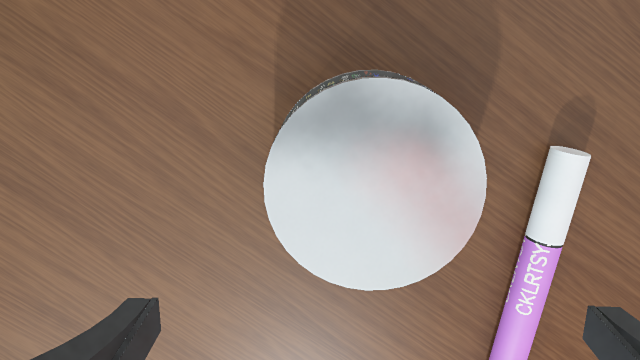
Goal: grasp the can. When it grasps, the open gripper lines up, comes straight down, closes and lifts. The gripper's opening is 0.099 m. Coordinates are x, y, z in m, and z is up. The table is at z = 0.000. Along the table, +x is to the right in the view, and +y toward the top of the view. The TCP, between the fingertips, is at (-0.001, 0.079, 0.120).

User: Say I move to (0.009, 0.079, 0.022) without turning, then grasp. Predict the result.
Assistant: It's held firmly, and lifts cleanly.

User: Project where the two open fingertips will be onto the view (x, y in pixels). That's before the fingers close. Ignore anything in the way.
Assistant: (258, 189) and (502, 192)

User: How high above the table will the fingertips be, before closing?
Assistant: 0.022 m
